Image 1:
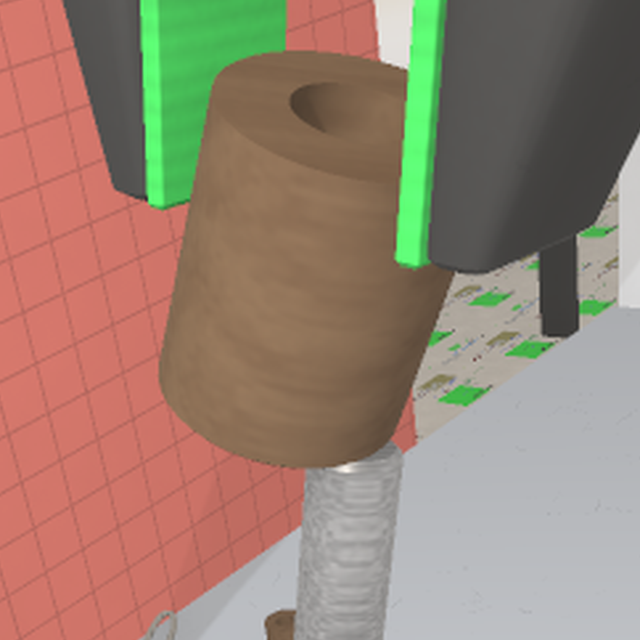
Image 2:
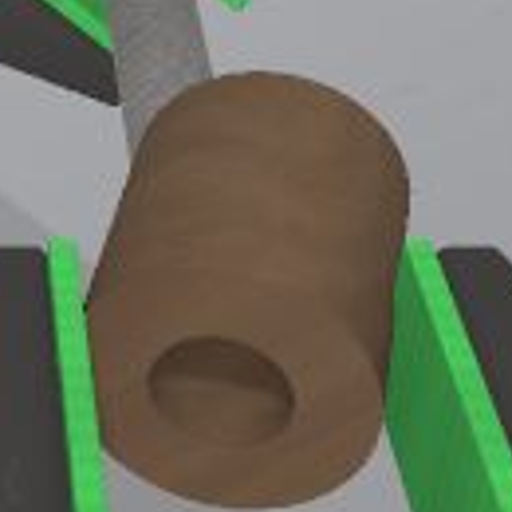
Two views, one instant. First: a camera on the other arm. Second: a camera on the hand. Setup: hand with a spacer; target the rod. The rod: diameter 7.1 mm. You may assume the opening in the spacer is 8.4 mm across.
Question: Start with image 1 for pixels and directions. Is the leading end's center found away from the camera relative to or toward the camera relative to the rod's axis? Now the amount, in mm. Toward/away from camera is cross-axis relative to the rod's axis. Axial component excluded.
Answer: away, 0.2 mm

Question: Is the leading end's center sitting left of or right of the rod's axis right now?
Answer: left

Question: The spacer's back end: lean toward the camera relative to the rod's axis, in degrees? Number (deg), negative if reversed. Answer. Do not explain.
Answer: 14

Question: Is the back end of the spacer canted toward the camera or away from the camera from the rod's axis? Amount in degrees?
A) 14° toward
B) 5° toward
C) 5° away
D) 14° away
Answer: A

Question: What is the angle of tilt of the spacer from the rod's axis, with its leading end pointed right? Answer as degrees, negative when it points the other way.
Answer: -11

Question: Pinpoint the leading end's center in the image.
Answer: (277, 391)

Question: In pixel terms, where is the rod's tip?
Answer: (355, 445)

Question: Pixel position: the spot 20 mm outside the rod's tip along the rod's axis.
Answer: (381, 167)

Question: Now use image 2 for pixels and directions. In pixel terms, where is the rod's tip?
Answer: (185, 186)

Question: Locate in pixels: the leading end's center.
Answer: (269, 184)

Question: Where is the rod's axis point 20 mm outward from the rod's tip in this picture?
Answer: (226, 399)

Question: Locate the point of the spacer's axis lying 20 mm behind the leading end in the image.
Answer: (223, 378)

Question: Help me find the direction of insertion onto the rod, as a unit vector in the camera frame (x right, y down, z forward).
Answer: [0.03, -0.60, 0.80]

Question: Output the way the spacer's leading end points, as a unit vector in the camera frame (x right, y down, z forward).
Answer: [0.32, -0.52, 0.79]

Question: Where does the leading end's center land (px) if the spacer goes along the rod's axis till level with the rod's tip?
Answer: (260, 147)

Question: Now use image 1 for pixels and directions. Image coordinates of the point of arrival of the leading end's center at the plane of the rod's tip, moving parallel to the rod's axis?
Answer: (275, 440)

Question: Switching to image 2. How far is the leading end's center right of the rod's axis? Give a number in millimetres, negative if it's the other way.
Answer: 5.6
